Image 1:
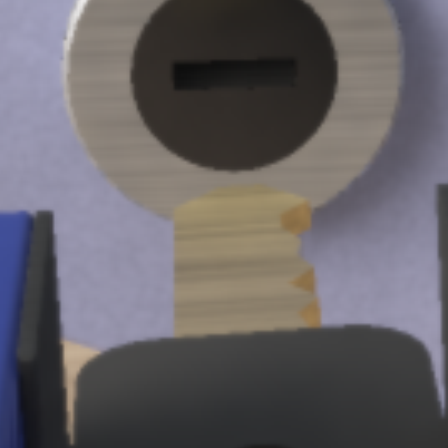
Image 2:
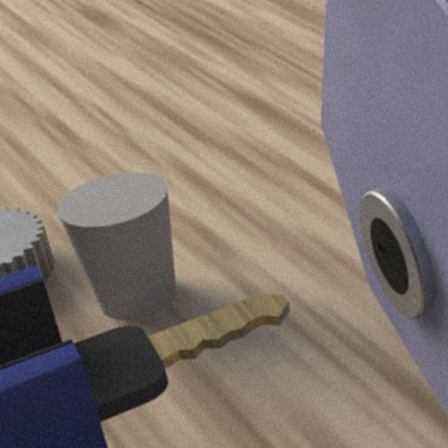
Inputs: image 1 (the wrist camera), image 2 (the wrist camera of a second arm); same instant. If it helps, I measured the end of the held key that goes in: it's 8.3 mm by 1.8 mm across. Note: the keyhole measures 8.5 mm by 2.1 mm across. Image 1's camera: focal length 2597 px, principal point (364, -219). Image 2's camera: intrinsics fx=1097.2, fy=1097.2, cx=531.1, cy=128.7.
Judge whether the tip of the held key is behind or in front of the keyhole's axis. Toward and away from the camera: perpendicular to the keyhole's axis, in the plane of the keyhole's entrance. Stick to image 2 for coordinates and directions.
behind
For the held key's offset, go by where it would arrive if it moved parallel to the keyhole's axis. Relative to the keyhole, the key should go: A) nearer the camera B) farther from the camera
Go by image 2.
A
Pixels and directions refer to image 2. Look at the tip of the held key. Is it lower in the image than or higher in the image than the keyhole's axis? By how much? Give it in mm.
1.0 mm lower
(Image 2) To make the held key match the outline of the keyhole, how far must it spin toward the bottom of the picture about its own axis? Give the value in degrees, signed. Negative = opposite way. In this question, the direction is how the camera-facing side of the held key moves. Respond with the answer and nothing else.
2
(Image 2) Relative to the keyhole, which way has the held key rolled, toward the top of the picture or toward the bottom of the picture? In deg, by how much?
2 degrees up
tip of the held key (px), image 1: (241, 199)
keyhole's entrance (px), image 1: (234, 74)
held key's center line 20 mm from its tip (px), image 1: (251, 340)
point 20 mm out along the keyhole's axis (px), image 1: (242, 183)
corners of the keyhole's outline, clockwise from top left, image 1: (172, 62), (295, 57), (296, 85), (173, 90)
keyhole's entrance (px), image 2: (389, 256)
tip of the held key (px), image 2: (286, 302)
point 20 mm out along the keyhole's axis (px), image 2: (281, 298)
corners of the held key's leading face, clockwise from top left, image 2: (282, 294), (288, 301), (290, 310), (284, 303)
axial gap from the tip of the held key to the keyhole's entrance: 19.3 mm
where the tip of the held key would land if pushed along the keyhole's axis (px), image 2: (389, 262)
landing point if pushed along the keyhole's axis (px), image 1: (233, 92)
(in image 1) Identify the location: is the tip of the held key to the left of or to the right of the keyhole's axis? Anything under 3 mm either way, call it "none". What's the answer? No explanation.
none
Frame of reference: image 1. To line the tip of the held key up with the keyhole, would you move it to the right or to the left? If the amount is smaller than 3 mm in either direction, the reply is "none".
none
